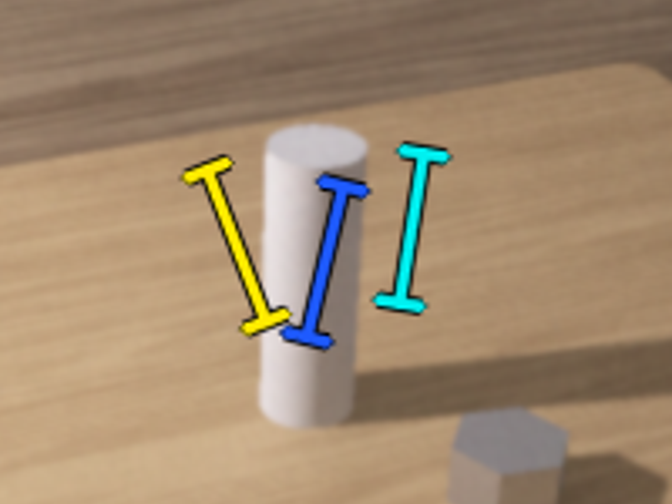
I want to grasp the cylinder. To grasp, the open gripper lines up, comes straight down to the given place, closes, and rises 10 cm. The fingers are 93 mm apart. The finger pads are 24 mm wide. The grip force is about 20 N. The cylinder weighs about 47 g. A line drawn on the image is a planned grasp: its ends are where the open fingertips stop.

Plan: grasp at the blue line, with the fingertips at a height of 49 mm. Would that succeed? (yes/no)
yes
